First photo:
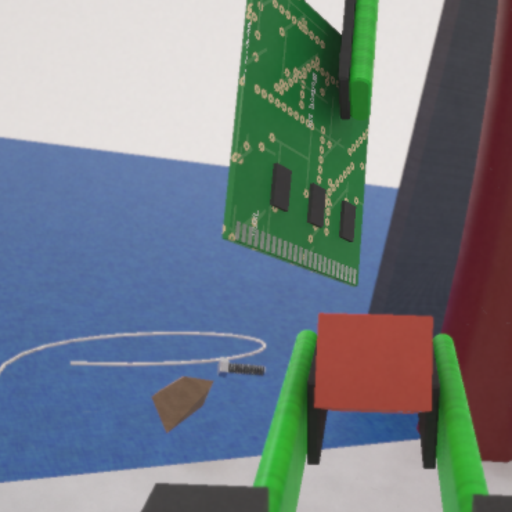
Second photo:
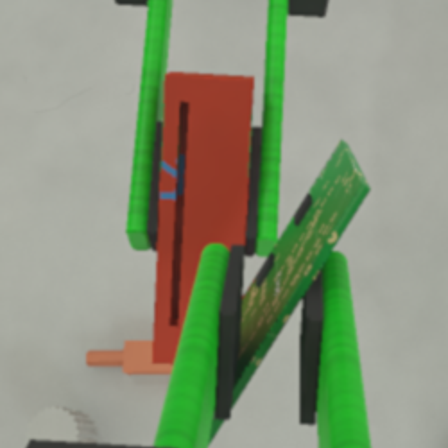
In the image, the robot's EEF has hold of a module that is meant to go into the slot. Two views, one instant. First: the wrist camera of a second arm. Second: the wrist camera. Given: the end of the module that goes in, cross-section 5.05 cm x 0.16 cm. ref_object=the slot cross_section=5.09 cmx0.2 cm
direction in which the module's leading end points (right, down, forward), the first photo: [-0.07, 0.98, -0.18]
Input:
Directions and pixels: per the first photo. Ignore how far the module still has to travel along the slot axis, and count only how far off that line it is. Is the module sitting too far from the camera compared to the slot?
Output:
Yes
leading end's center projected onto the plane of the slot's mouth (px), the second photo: (278, 229)
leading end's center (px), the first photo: (298, 266)
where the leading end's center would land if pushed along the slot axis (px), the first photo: (295, 332)
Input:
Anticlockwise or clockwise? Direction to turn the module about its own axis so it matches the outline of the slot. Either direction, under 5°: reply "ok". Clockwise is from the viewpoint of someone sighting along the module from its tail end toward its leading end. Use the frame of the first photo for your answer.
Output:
anticlockwise
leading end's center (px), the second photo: (280, 243)
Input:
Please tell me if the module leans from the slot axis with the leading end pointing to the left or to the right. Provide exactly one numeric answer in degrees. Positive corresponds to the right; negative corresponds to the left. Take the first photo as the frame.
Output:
-2
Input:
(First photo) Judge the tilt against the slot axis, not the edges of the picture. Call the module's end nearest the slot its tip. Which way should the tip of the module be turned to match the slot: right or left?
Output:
Right
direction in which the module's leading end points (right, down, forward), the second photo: [0.00, -0.13, 0.99]
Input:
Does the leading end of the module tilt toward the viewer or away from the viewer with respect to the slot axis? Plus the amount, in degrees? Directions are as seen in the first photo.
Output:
0°
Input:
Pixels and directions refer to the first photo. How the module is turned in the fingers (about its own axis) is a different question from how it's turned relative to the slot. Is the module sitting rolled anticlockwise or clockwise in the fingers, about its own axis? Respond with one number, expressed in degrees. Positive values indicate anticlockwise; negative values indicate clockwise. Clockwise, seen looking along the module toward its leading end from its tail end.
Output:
-28
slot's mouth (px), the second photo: (179, 215)
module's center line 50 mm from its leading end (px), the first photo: (316, 53)
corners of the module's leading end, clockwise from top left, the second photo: (339, 141), (346, 145), (222, 342), (216, 338)
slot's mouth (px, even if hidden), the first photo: (399, 335)
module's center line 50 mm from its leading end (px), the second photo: (277, 311)
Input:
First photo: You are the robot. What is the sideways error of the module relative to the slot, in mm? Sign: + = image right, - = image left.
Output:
-22.2 mm
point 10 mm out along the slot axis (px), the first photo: (400, 288)
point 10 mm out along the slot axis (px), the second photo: (175, 224)
